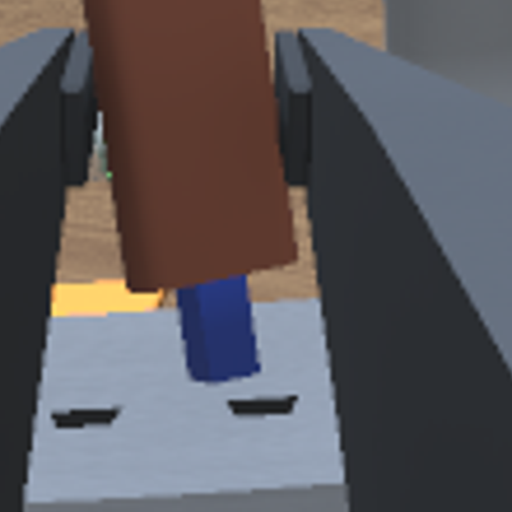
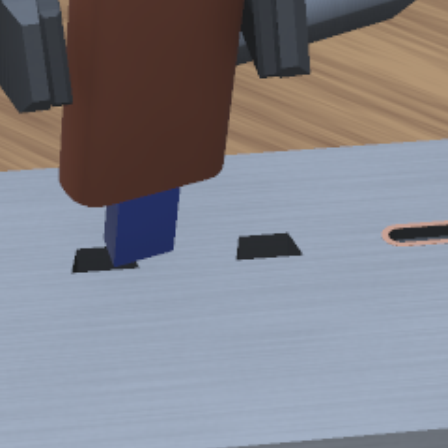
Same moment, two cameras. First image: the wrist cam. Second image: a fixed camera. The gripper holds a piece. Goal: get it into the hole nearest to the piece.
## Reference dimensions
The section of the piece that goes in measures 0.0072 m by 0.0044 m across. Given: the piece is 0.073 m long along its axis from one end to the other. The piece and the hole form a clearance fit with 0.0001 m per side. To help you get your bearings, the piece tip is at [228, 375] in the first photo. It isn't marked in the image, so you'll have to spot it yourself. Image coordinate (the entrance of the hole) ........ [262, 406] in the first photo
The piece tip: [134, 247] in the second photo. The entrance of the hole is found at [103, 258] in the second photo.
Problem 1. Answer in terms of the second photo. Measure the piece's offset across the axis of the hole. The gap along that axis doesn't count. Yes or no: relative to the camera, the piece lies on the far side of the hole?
No
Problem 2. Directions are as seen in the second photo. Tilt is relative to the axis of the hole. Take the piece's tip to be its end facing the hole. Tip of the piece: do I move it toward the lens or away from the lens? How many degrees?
Toward the lens, 7°
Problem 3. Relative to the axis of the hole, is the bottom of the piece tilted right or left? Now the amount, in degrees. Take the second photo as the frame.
left, 5 deg
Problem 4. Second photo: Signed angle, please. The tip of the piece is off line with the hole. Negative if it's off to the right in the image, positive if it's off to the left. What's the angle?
5°
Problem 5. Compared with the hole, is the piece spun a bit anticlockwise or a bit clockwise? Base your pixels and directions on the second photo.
anticlockwise
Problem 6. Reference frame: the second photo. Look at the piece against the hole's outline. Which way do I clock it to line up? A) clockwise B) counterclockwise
A
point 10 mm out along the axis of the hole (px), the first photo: [257, 314]
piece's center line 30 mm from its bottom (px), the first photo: [185, 85]
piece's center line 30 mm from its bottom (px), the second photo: [155, 17]
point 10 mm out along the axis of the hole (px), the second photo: [100, 181]
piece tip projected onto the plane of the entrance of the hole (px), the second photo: [135, 268]
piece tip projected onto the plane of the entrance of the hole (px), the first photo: [230, 400]
